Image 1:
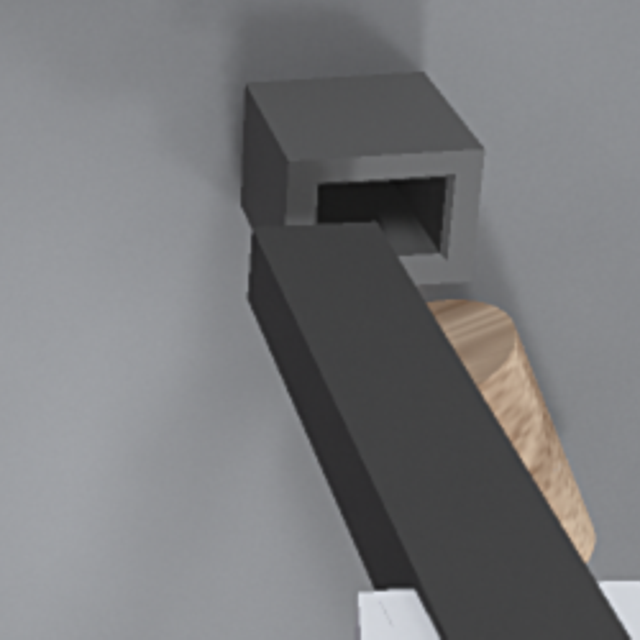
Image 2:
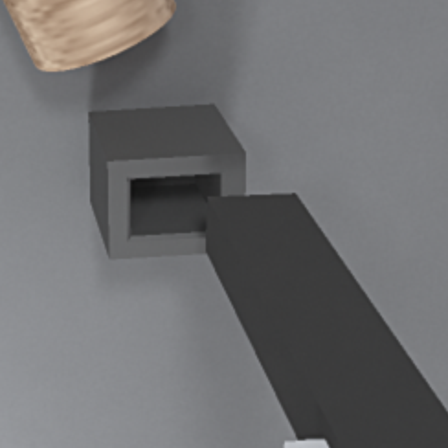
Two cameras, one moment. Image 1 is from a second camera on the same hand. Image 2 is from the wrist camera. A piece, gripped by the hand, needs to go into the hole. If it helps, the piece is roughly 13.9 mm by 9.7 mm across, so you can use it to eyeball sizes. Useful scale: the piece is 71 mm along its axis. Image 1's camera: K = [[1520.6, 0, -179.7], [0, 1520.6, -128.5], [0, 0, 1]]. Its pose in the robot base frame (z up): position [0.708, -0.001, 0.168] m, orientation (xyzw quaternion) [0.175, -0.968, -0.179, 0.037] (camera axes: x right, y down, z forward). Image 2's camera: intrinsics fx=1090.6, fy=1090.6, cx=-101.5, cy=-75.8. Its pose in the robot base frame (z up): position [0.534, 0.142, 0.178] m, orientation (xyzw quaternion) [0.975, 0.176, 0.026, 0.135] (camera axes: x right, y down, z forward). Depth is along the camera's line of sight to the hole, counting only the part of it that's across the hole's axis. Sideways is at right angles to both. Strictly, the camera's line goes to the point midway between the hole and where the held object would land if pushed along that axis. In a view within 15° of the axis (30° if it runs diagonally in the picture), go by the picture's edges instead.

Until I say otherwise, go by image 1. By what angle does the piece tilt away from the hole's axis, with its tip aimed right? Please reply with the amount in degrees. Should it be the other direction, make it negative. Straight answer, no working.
0
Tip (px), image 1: x=311, y=260
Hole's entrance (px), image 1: x=381, y=222
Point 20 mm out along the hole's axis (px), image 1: x=449, y=332
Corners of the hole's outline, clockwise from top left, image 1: x=319, y=187, x=449, y=179, x=442, y=256, x=315, y=264
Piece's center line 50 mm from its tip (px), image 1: x=500, y=624
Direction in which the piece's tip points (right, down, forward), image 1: [-0.01, -0.36, 0.93]
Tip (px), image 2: x=250, y=222
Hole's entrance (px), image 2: x=176, y=207
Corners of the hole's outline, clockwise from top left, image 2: x=131, y=180, x=222, y=175, x=221, y=233, x=131, y=238
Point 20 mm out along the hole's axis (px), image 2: x=210, y=278
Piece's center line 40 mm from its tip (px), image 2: x=352, y=396
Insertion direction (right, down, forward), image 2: [0.00, -0.27, 0.96]
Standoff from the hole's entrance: 6.2 mm
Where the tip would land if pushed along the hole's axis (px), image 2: x=238, y=202
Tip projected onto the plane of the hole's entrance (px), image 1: x=294, y=229
